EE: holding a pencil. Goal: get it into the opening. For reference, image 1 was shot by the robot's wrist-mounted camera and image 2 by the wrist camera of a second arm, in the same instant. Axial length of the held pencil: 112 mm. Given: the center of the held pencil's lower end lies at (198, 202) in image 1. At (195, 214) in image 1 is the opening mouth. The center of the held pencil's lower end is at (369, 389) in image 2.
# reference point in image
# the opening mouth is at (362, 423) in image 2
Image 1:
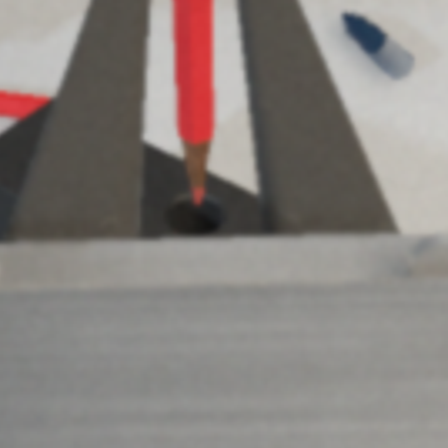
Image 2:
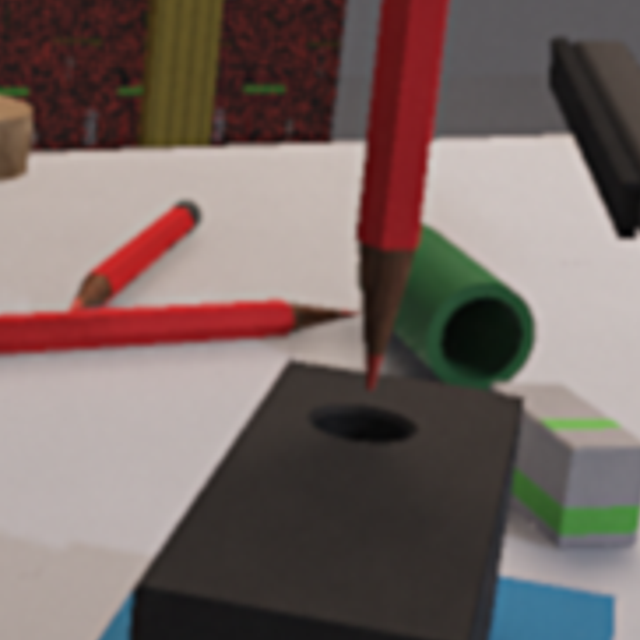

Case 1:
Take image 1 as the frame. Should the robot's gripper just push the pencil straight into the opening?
Yes. It's lined up and straight, so push it straight in.
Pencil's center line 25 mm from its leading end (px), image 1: (195, 115)
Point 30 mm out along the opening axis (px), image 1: (192, 111)
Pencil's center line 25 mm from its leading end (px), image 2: (390, 210)
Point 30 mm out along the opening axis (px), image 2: (387, 208)
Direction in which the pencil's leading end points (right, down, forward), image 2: [-0.09, 0.96, 0.26]
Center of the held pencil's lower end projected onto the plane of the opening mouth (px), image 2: (366, 420)
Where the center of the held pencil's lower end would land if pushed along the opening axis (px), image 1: (198, 217)
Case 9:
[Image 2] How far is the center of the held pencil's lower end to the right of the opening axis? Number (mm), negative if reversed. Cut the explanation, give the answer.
0.5
